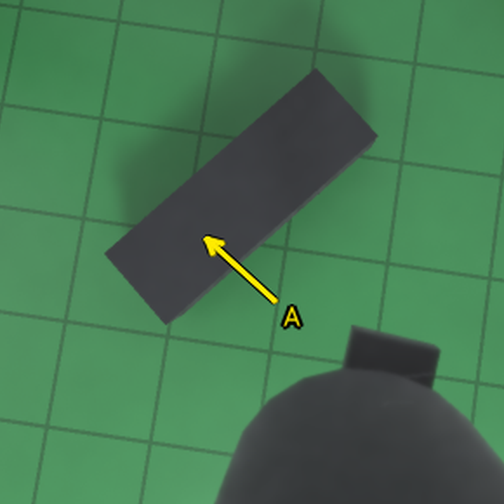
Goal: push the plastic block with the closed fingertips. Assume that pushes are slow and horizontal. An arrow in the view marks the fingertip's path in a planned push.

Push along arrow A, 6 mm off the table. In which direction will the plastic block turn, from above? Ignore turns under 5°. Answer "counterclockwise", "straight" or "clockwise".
clockwise
